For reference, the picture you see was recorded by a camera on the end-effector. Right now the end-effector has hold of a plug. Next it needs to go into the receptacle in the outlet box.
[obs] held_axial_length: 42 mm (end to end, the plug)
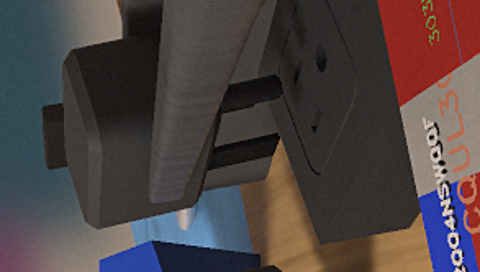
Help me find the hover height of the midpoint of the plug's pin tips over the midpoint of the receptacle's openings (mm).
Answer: 7.5 mm
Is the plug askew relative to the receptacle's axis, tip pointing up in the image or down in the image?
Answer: Up
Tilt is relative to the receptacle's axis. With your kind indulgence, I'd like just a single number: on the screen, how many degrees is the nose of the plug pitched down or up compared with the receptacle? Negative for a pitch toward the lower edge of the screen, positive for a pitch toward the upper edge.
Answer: +3°
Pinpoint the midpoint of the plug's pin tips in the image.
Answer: (272, 104)
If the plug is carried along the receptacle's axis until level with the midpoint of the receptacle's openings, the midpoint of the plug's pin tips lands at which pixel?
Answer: (307, 98)
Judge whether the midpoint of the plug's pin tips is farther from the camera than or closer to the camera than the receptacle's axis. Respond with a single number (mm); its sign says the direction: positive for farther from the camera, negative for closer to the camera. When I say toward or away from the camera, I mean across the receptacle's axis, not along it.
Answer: 4.5
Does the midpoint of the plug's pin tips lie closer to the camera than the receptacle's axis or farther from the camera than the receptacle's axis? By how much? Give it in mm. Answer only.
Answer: Farther, 4.5 mm
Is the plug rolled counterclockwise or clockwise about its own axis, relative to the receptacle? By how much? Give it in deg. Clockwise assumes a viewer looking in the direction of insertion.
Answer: Clockwise, 2 deg
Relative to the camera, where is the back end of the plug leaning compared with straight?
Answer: Toward the camera
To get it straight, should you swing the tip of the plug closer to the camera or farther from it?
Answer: closer
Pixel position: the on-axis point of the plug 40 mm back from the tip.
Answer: (83, 146)
